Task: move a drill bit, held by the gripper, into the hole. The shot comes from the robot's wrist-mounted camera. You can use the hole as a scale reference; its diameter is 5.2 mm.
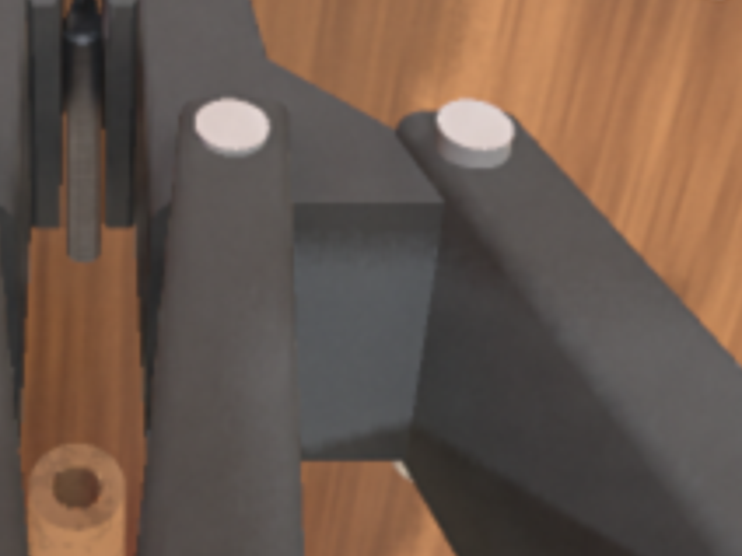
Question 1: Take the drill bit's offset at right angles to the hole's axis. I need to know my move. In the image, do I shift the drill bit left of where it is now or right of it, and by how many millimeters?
Left of it, 1 mm
